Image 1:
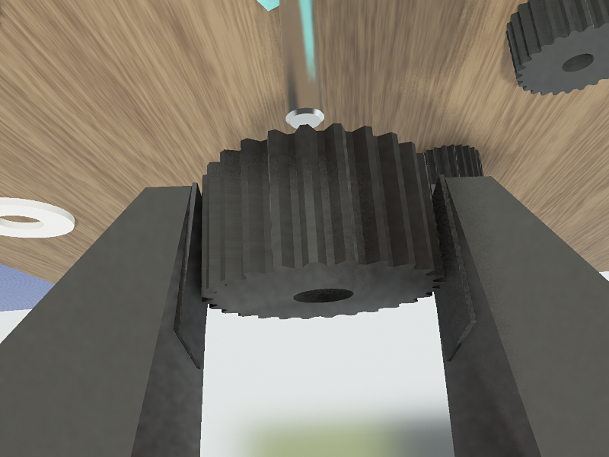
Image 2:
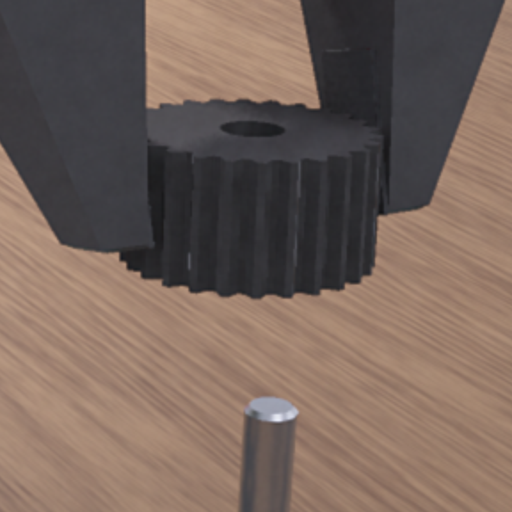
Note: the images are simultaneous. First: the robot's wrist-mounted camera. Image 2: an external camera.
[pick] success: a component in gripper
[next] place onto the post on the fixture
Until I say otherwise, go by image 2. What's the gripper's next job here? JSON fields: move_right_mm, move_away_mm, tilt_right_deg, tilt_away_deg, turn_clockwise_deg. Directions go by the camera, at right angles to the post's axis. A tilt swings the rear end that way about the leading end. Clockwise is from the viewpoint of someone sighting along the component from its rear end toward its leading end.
{"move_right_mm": 4.9, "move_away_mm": -10.3, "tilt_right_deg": 1, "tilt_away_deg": -2, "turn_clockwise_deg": 0}
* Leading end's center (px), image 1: [314, 183]
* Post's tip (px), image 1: [305, 121]
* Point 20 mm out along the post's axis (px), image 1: [311, 215]
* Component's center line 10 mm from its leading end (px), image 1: [319, 239]
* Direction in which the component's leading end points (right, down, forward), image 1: [-0.06, -0.93, 0.35]
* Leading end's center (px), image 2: [246, 258]
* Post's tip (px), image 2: [271, 405]
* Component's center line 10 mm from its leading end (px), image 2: [249, 192]
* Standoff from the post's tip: 18.5 mm
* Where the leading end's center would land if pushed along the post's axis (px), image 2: [239, 376]
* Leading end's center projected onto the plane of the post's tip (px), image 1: [307, 89]
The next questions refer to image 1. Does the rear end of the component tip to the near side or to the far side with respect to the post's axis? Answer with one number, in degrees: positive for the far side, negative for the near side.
-2
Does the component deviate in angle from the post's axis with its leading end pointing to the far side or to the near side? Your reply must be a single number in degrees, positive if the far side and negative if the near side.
2
